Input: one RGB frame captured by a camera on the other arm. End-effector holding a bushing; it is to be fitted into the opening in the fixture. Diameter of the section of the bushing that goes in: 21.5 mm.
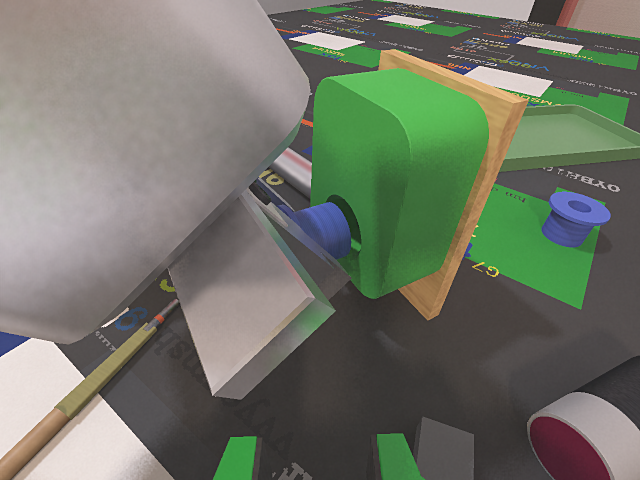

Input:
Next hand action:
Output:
It's lined up and straight, so slide it straight in.
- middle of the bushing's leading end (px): (335, 229)
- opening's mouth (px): (341, 227)
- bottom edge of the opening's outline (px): (350, 255)
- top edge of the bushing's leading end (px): (326, 202)
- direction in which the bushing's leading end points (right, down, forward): [0.87, -0.29, 0.41]
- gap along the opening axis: 2.8 mm
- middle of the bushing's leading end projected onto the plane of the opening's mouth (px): (341, 227)
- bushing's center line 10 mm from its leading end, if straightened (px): (312, 237)
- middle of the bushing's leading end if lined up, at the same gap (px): (335, 229)
